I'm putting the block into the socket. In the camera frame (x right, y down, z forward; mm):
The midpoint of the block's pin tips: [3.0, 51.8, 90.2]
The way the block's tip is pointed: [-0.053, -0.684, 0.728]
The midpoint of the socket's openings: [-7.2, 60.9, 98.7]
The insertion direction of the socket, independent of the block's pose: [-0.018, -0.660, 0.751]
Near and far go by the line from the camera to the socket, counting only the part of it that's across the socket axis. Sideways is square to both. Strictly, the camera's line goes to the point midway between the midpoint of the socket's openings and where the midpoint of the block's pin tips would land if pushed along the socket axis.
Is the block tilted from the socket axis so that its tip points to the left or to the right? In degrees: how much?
Left, 2 degrees

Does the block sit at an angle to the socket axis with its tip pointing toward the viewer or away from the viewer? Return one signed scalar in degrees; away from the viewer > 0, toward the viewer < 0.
-2

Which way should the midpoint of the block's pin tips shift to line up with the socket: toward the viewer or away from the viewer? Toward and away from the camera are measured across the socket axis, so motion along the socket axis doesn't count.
Away

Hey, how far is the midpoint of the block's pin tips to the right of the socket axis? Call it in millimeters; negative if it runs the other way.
10.0
